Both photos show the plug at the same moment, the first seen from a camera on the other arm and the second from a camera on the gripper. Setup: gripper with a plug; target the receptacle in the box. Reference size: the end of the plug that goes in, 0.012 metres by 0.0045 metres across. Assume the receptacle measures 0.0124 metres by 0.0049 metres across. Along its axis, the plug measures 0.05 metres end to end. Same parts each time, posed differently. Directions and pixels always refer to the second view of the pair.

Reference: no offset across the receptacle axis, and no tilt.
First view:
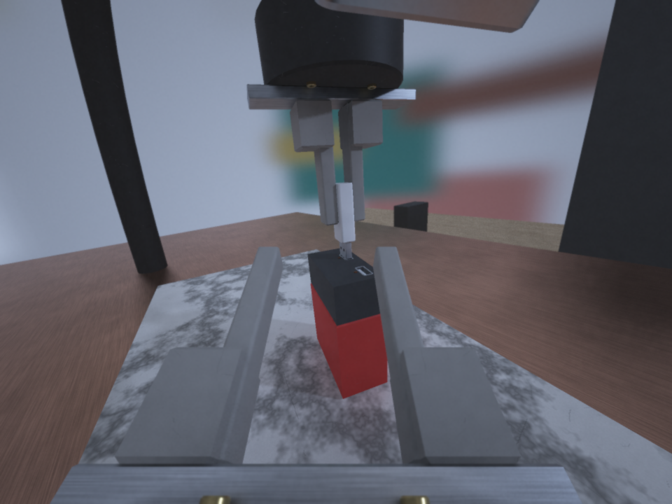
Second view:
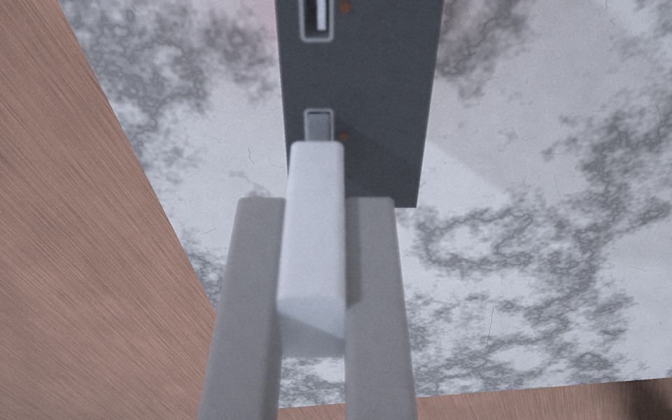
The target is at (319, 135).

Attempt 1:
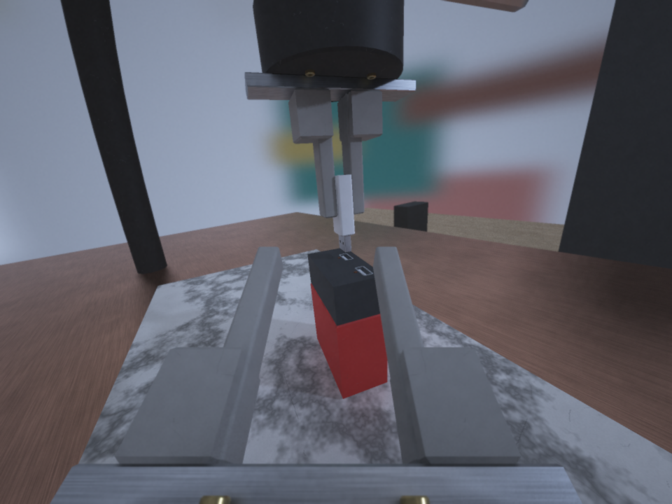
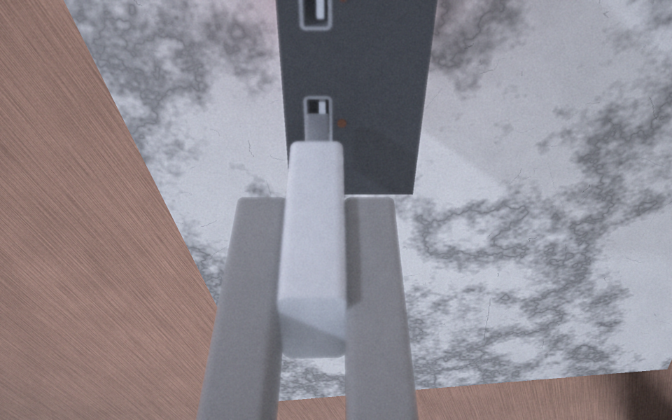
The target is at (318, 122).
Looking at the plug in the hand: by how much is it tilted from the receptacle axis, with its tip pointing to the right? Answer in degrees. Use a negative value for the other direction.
-0.2

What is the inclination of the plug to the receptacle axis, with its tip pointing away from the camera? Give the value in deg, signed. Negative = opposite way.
-0.1

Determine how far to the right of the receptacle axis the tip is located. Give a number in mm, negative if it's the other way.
0.1
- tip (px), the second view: (318, 136)
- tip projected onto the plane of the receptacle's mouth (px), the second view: (318, 122)
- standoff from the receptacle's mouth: 5.3 mm

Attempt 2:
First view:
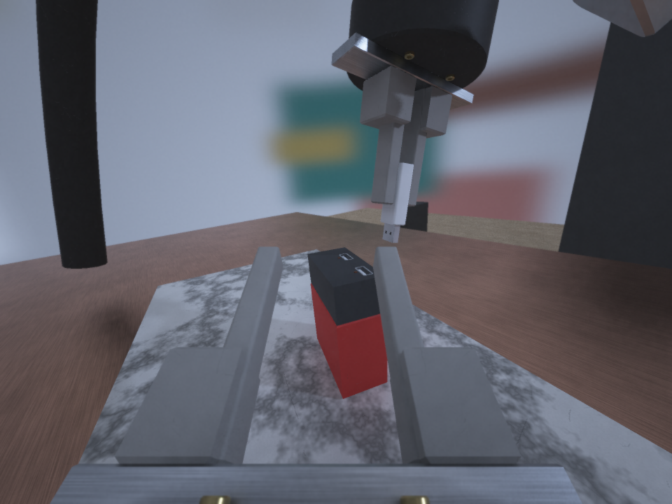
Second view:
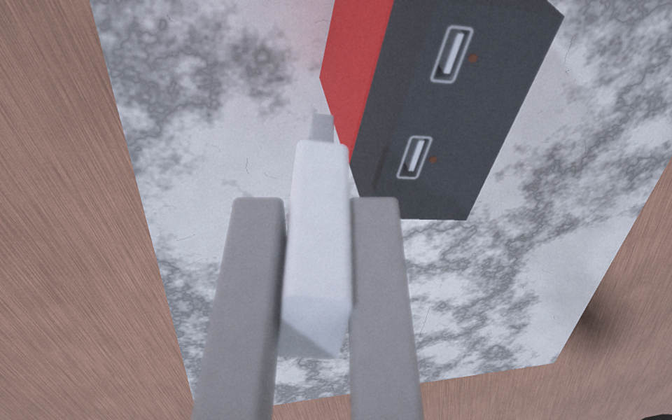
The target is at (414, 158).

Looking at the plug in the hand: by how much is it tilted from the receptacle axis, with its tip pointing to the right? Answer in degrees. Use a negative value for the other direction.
9.9

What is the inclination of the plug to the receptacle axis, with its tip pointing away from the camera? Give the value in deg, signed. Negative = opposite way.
3.8

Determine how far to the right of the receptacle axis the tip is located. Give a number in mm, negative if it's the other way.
-18.8
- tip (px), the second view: (319, 136)
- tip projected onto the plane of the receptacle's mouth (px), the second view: (312, 112)
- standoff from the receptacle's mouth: 9.5 mm
